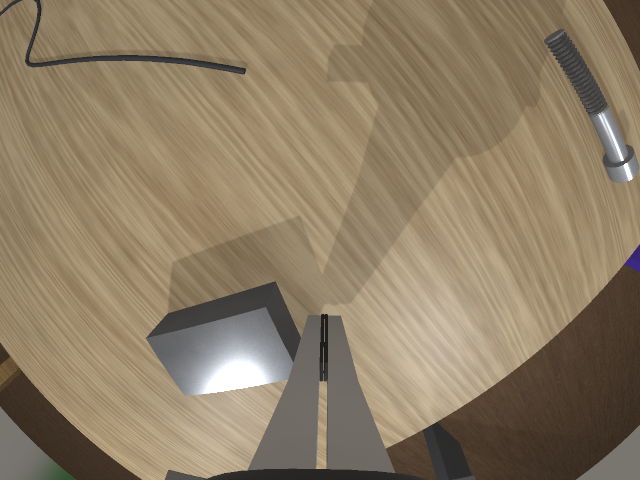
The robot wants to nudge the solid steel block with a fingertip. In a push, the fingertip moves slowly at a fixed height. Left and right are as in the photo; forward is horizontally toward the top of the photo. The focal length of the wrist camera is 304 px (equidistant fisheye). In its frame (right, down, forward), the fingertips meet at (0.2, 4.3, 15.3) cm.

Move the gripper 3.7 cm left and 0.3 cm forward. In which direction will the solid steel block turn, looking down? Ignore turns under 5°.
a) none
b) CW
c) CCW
c

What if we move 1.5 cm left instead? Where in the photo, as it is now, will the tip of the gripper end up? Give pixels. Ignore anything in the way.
(295, 323)

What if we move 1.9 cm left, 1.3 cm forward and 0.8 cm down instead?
(288, 293)
